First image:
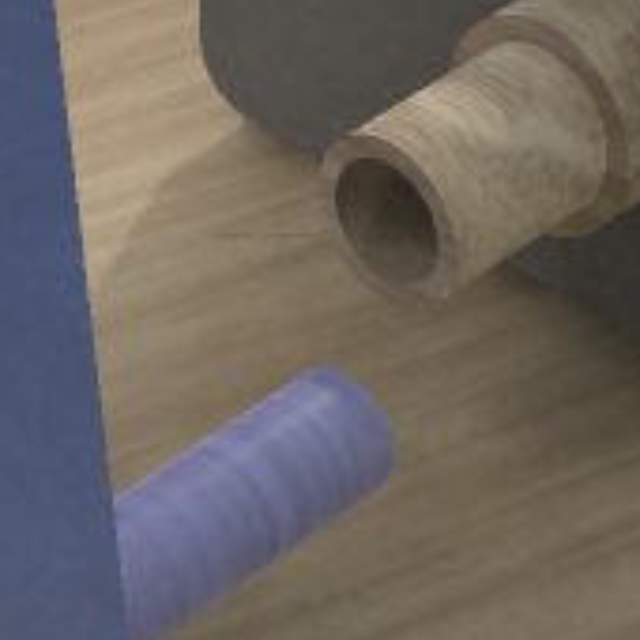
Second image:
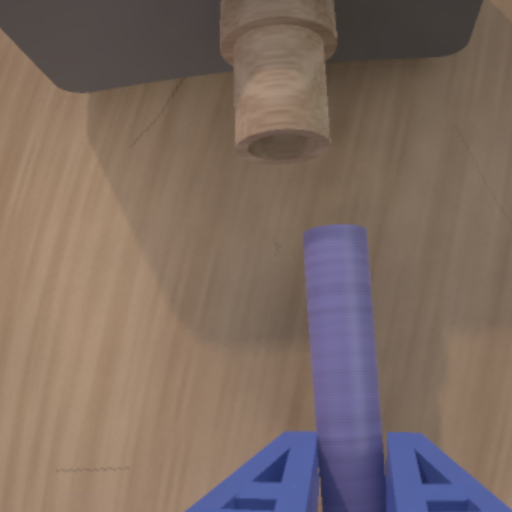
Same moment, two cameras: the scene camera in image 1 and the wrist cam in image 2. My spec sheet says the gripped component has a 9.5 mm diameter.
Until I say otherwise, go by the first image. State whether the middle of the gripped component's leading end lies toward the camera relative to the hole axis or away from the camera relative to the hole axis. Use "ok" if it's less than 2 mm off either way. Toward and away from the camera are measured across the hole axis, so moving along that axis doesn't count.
Away

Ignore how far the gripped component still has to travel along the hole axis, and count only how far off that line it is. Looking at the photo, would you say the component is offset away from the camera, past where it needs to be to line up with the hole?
Yes

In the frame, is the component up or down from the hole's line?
It's down from the line in the frame.
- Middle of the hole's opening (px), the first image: (386, 223)
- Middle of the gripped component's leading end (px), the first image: (344, 429)
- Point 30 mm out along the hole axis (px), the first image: (76, 418)
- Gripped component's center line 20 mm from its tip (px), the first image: (139, 567)
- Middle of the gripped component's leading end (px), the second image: (334, 232)
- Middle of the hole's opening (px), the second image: (283, 147)
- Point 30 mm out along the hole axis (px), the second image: (295, 364)
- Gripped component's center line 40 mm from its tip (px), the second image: (354, 504)
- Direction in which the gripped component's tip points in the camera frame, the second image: [-0.07, -1.00, 0.07]
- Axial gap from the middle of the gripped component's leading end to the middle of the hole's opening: 11 mm
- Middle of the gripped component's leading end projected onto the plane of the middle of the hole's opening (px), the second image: (330, 165)
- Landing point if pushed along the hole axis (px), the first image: (446, 360)

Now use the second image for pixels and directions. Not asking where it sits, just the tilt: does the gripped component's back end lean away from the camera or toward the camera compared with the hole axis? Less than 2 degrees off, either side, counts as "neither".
neither
